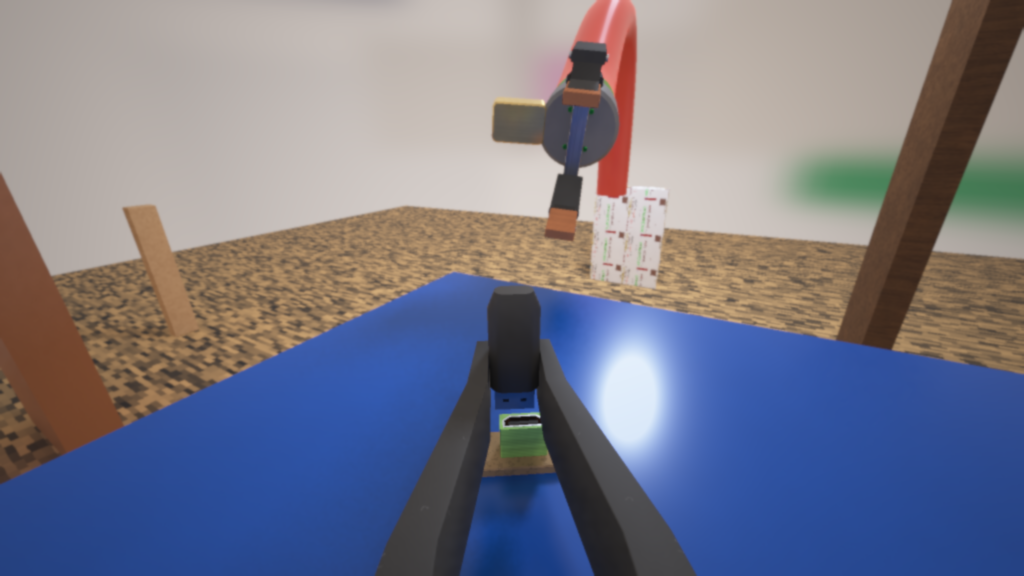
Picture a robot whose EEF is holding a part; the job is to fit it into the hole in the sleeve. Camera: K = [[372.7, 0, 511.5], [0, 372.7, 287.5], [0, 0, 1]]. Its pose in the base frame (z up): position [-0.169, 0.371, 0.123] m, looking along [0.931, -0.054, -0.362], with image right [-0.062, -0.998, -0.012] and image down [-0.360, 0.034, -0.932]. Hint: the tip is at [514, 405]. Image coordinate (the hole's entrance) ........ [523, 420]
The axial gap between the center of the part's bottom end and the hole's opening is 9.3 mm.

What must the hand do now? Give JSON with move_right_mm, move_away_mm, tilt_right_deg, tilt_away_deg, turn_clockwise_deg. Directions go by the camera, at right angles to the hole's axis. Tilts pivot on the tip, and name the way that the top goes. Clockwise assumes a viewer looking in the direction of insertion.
{"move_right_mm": 3.2, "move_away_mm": 2.8, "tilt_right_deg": 0, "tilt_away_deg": 3, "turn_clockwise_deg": -1}
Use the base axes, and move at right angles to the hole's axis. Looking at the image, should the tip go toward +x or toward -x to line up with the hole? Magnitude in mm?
+x, 2.6 mm
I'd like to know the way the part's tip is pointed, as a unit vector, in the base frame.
[0.05, 0.00, -1.00]
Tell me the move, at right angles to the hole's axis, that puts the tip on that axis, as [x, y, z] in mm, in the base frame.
[2.6, -3.4, 0.0]
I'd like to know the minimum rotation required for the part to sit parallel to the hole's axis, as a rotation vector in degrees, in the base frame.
[0, 3, 0]
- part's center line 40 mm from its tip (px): [513, 306]
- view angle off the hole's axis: 49°
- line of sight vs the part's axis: 49°
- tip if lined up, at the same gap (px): [523, 400]
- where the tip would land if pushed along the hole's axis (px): [514, 425]
